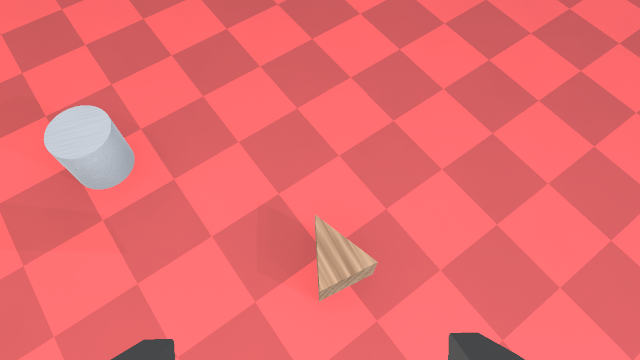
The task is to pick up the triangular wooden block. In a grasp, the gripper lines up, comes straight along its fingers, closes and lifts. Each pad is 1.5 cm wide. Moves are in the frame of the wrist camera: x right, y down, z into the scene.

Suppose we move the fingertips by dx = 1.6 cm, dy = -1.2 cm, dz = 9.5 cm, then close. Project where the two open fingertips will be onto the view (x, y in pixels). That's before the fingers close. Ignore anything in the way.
(268, 260) and (424, 257)

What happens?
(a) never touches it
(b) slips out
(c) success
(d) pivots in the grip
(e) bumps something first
c

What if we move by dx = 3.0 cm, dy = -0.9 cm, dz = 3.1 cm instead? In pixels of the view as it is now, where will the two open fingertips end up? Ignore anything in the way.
(284, 301) and (502, 297)
